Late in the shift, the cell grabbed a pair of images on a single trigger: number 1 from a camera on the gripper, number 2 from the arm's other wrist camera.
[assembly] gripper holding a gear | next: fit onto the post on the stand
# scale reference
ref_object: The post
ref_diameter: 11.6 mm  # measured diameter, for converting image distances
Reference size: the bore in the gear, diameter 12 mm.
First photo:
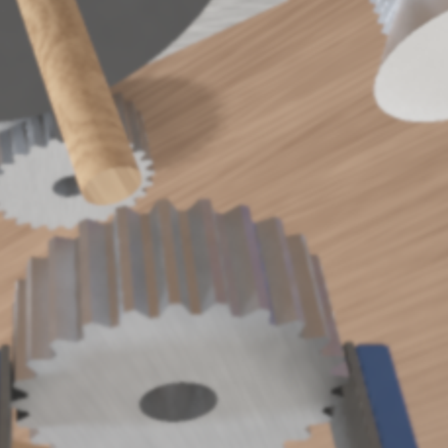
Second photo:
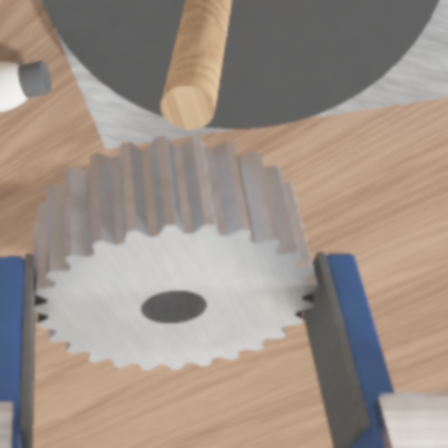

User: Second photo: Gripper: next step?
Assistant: Swing the gear's rear end 14° left and 7° towards the camera, pivoting on its leading end. Shift the gear 6.5 mm towards the camera. Then guide it straight on.
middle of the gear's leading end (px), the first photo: (167, 303)
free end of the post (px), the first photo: (112, 186)
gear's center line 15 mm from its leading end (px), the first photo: (175, 381)
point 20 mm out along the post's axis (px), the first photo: (144, 275)
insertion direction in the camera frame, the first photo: [-0.26, -0.83, 0.50]
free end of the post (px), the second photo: (187, 108)
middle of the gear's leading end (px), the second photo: (164, 223)
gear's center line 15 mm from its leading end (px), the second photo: (171, 289)
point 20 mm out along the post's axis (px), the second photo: (175, 167)
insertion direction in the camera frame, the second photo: [0.21, -0.66, 0.72]
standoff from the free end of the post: 29.4 mm
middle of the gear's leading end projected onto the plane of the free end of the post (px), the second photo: (182, 131)
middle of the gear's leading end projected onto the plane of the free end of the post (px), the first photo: (116, 165)
